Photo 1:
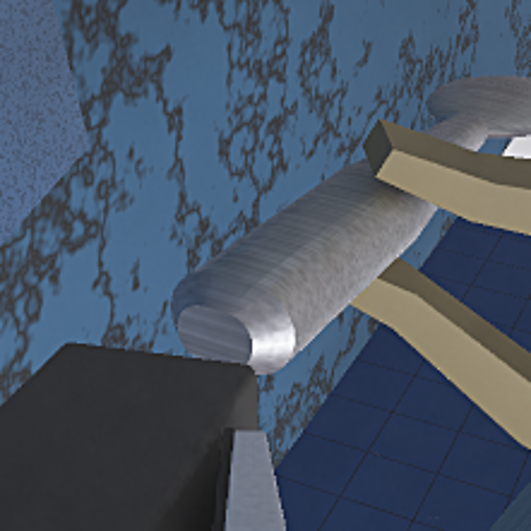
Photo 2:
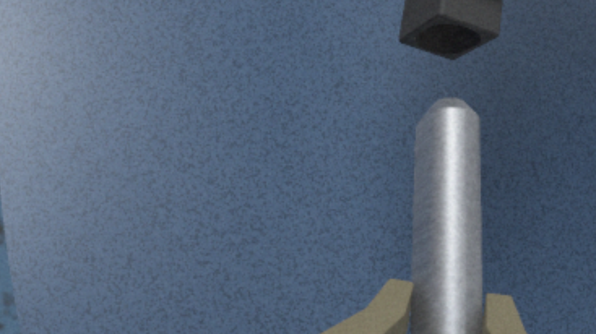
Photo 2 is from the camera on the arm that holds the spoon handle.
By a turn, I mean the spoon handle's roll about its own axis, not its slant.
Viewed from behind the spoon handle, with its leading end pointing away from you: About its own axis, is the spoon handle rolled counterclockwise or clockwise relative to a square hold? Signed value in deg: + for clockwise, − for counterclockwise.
24
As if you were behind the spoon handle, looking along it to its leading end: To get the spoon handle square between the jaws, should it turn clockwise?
no
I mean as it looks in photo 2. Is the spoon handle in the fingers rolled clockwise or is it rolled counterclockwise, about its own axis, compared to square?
clockwise
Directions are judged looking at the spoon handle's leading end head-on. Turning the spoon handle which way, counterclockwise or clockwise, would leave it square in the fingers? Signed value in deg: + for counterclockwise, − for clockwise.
-24
